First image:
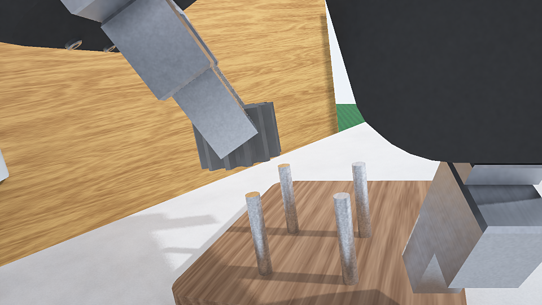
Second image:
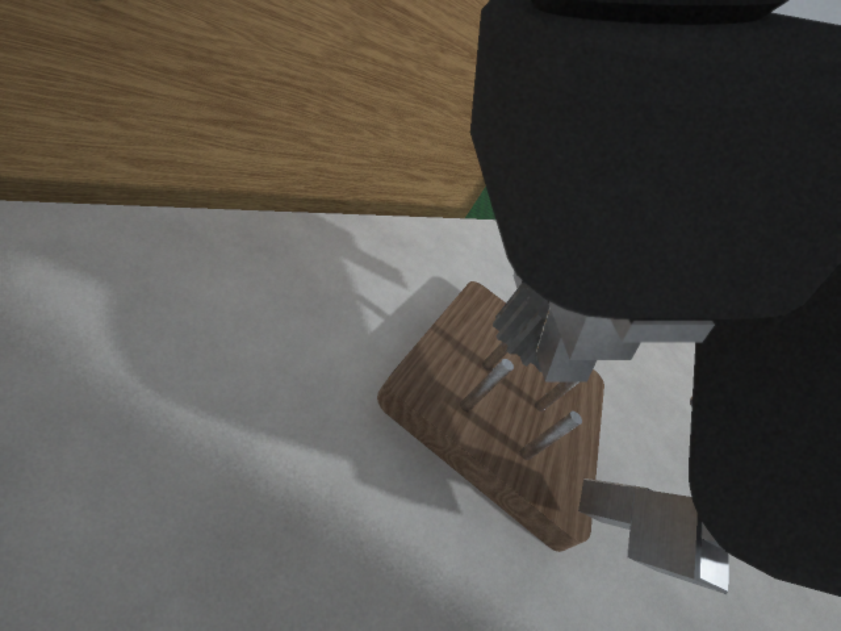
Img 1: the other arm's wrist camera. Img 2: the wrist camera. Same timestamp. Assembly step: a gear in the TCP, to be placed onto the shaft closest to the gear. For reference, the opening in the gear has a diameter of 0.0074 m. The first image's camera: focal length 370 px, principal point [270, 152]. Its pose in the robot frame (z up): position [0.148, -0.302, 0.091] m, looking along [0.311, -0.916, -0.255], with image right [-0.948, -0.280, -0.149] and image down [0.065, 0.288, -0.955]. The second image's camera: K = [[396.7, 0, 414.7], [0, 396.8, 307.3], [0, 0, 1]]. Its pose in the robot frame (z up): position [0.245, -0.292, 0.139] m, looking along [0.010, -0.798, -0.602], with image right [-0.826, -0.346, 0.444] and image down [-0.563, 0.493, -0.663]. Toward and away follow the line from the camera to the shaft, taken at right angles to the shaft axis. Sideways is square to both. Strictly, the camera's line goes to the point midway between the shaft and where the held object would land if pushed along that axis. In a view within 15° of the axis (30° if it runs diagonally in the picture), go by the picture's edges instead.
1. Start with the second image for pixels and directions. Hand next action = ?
Tilt the gear's tail end 3 degrees down in the image and 2 degrees toward the camera, pivoting on its bottom. Shift the gear 1.4 mm down in the image and 1.1 mm away from the camera. Then slide it straight on.
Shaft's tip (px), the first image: [252, 194]
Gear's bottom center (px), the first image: [241, 159]
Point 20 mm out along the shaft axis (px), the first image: [243, 145]
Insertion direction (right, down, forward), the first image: [0.15, 0.96, 0.25]
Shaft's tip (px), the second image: [507, 364]
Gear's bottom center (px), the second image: [525, 341]
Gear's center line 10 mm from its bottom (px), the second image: [541, 324]
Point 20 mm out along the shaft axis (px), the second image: [537, 334]
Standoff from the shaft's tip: 14.8 mm
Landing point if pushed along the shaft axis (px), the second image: [504, 363]
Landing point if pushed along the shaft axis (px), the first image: [248, 195]
